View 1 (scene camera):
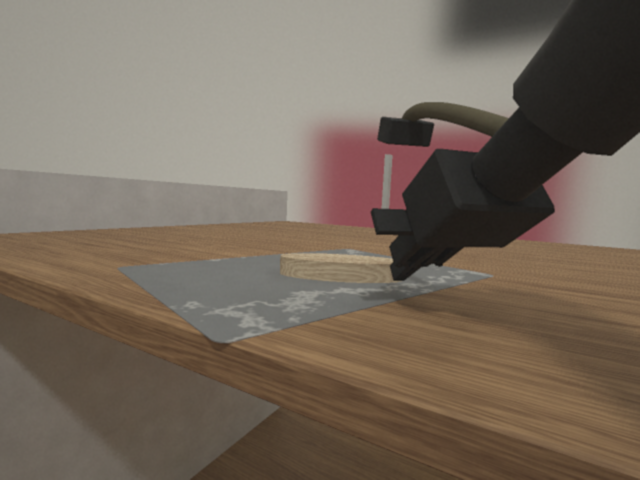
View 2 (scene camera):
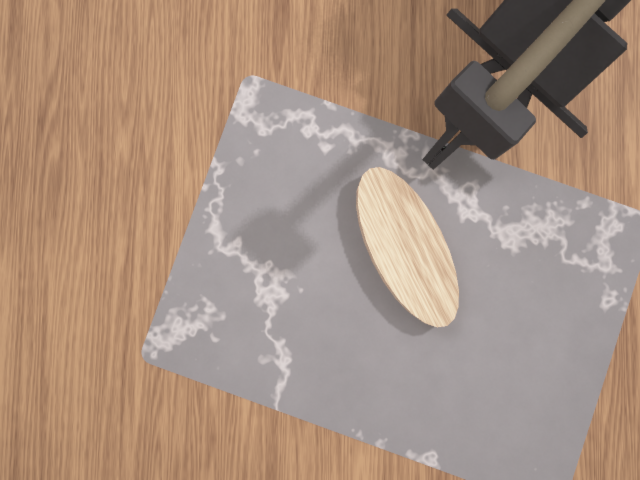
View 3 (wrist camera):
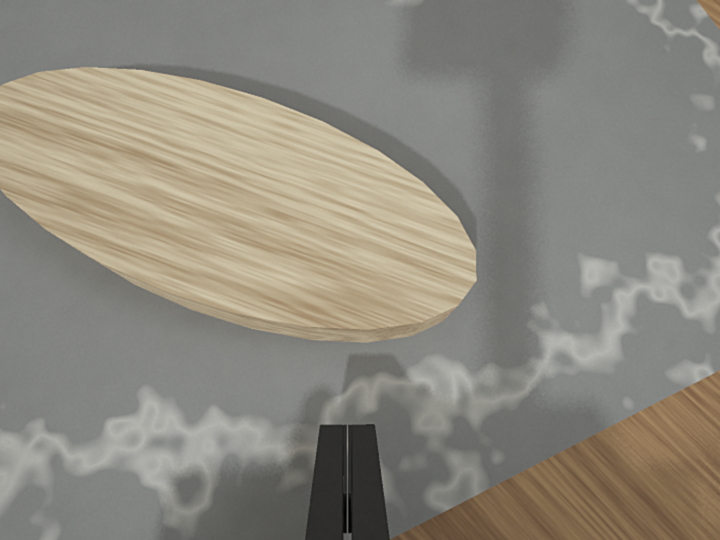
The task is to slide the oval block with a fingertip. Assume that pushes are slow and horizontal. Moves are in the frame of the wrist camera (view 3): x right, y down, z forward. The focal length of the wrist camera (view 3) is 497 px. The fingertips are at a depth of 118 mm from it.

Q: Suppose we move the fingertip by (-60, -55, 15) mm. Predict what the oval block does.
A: It slides, and turns clockwise by about 10° (seen from above).
